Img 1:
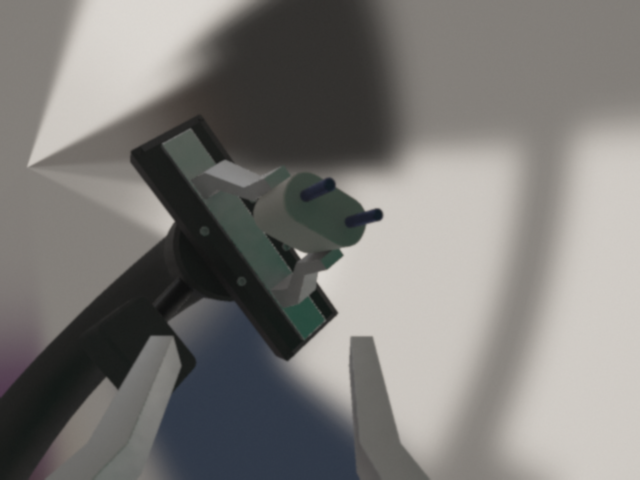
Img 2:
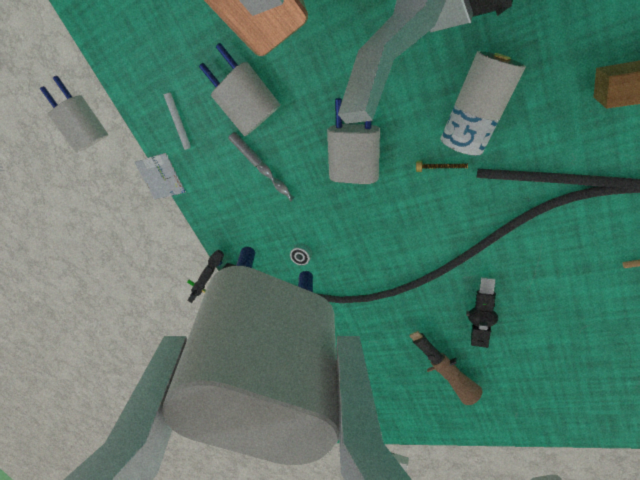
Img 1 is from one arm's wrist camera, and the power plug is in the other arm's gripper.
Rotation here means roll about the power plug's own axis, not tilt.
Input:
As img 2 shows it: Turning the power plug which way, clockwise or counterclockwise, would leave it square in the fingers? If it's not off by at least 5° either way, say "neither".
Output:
Counterclockwise
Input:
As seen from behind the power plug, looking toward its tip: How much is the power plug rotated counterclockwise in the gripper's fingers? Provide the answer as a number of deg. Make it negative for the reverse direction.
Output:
-28
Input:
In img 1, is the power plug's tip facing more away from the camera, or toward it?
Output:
Toward
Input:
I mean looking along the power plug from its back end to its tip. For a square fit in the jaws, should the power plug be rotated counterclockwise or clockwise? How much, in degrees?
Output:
Counterclockwise, 28°
